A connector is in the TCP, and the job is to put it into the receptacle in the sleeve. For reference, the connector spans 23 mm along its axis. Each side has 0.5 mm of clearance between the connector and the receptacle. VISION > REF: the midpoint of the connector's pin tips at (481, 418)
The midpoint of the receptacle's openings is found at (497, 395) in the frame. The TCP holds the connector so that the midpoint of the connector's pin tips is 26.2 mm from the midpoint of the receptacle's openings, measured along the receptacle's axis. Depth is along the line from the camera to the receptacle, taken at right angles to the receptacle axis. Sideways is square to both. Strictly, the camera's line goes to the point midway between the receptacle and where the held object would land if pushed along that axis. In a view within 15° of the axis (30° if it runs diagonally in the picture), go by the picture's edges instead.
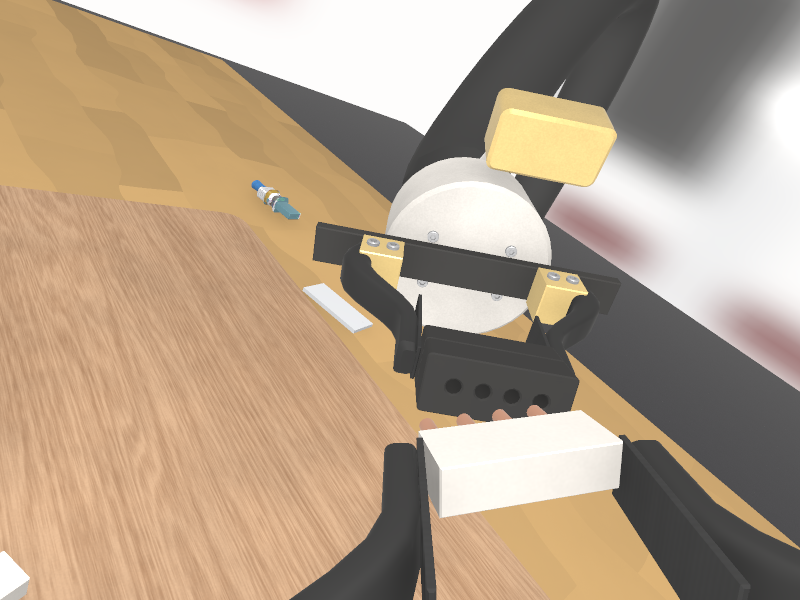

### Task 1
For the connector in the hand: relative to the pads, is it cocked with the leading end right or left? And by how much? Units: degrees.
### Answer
left, 13°
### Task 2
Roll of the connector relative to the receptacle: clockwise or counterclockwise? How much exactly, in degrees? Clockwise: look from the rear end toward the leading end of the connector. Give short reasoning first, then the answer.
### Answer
Across its leading end, its midline runs from (420, 425) to (539, 410)
Matched to the receptacle, that would run from (421, 413) to (537, 422)
So it's rolled about 11° counterclockwise
=> counterclockwise, 11°
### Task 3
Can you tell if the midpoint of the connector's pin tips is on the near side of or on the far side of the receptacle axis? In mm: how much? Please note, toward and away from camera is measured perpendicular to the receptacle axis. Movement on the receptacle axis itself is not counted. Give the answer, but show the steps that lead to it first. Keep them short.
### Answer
Leading end at (481, 418), receptacle at (497, 395)
Gap along the axis ≈ 26.2 mm
Pushed straight in, it lands at (465, 368)
Its miss has a component of 36.1 px to the near side
Scale that way ≈ 3.46 px/mm
Offset = 36.1 / 3.46 = 10.4 mm
=> near side, 10.4 mm
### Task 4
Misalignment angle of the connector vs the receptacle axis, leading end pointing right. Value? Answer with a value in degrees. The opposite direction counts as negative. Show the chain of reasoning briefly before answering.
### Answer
Leading end at (481, 418)
20 mm back along its center line: (525, 468)
If it were straight, that would be at (499, 476)
The difference has a component of 26.7 px right
At about 5.82 px/mm, that's 26.7 / 5.82 = 4.6 mm
Its rear end leans asin(4.6 / 20) = 13° that way, so its leading end points left
=> -13
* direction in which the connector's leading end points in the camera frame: [-0.23, -0.21, 0.95]
